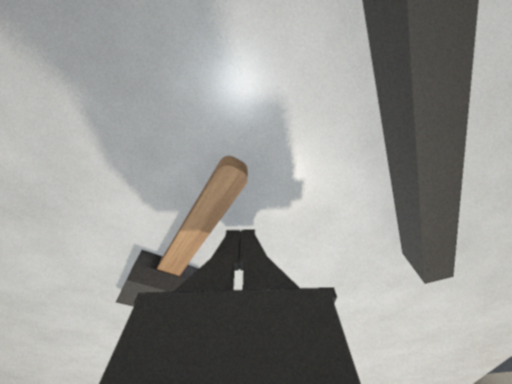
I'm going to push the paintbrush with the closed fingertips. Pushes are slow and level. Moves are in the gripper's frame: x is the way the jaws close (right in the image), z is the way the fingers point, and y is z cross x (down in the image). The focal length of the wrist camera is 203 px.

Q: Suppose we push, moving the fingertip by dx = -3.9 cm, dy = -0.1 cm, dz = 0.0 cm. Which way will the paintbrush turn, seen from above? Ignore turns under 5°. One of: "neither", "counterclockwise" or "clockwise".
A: counterclockwise

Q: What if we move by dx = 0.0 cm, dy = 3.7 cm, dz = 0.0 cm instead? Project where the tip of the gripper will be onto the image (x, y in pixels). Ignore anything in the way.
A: (243, 264)

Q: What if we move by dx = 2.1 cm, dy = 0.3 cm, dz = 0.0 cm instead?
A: (269, 234)

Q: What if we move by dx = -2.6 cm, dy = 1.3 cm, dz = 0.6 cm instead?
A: (208, 239)
